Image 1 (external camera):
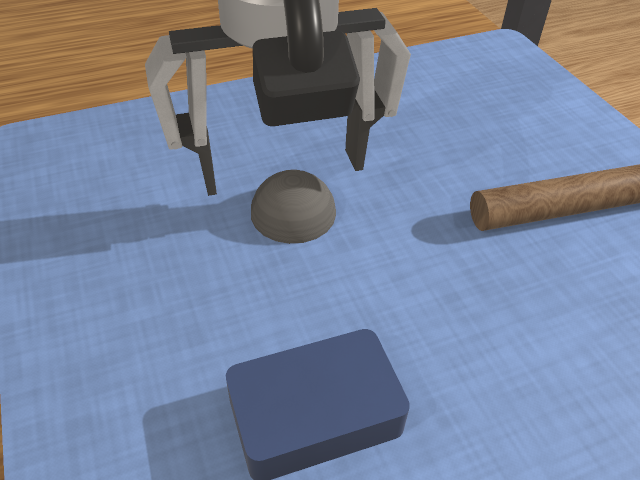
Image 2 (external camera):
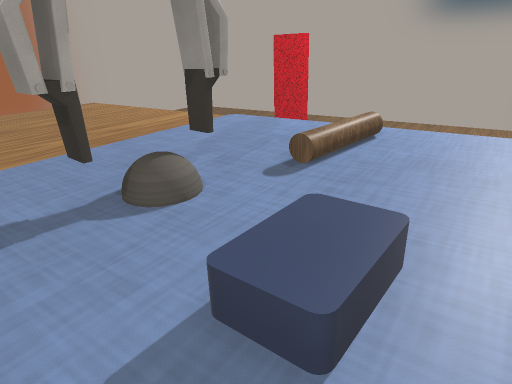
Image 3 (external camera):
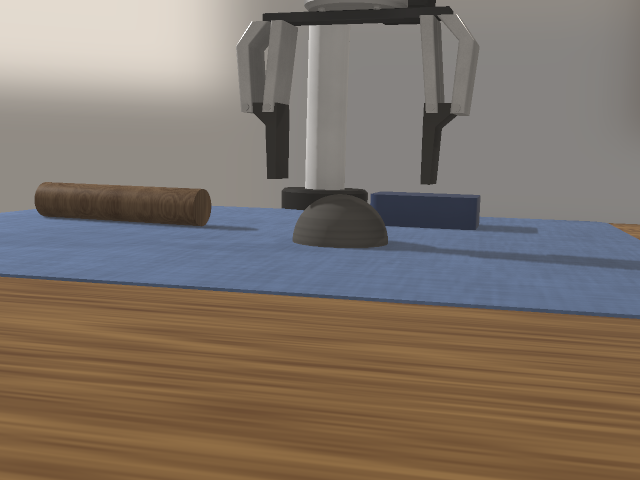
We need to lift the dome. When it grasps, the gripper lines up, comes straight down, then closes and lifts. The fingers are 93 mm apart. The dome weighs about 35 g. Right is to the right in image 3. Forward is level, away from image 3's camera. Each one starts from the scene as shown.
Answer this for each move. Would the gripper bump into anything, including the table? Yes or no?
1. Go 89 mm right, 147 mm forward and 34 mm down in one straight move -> Yes
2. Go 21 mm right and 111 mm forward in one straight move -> No
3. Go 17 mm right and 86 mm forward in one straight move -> No
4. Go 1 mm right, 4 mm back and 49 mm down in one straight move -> Yes
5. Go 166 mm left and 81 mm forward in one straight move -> No
